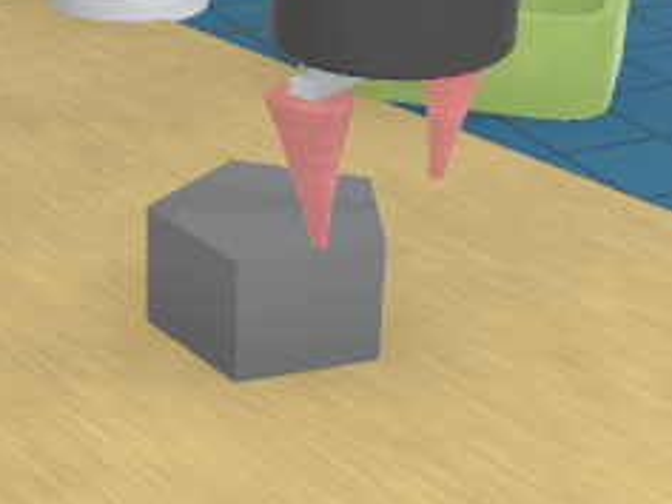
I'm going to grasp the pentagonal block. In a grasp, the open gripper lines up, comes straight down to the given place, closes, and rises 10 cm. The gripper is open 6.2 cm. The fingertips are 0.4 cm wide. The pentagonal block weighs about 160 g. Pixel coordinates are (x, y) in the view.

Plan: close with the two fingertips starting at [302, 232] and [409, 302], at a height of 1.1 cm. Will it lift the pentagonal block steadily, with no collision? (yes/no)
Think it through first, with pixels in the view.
Way in: clear.
The fingers overlap it by 3.2 cm from their tips.
They meet a corner or a slope.
That's too steep for friction to hold.
Answer: no
